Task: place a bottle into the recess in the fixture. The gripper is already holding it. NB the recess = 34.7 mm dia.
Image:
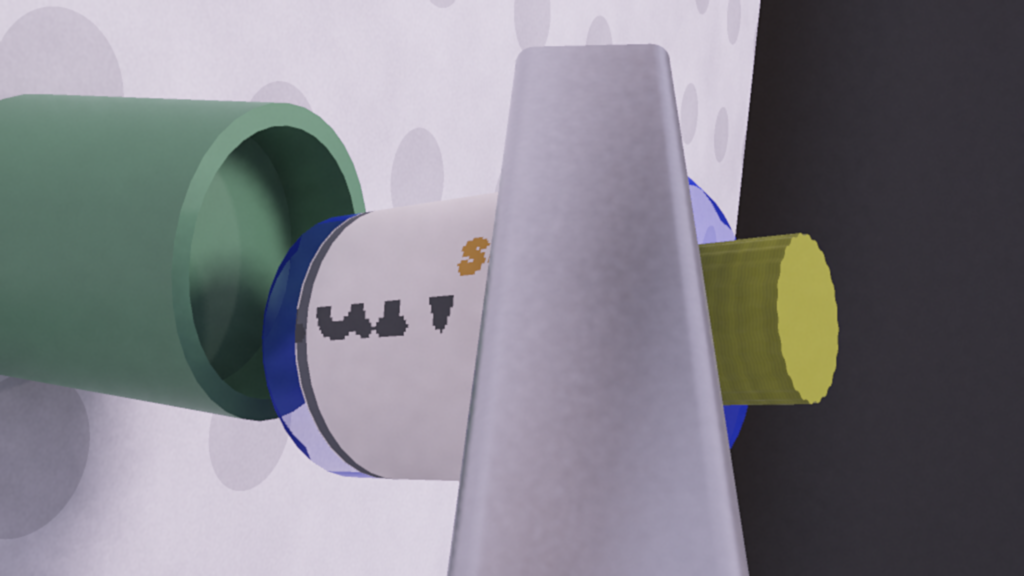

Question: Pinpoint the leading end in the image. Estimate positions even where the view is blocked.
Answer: (349, 346)

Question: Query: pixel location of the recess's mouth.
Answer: (282, 263)

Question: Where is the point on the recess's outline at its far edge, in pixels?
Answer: (355, 276)

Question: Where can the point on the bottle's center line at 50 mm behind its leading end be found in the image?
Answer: (701, 324)

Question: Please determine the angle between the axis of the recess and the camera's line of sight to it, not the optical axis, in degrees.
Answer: 54°

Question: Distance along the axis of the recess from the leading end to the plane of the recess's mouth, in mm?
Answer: 7 mm

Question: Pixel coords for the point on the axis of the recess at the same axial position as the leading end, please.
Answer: (328, 268)

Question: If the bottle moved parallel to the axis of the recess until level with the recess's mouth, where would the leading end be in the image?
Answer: (304, 339)

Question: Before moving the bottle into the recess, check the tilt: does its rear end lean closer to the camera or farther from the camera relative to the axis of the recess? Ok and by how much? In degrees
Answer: closer, 11°

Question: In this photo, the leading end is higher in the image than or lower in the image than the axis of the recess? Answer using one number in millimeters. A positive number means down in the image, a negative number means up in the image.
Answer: 9

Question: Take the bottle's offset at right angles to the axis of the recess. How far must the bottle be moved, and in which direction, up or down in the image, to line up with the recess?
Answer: 9 mm up

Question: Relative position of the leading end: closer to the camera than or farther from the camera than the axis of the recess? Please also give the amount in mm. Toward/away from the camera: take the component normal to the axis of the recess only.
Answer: farther, 7 mm

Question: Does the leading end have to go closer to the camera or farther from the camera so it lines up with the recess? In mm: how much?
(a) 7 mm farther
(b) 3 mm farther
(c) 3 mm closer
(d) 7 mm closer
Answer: d

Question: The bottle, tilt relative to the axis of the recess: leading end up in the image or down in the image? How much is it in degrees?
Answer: down, 9°

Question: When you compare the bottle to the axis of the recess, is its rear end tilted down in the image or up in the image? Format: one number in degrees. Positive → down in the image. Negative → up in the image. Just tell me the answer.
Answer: -9
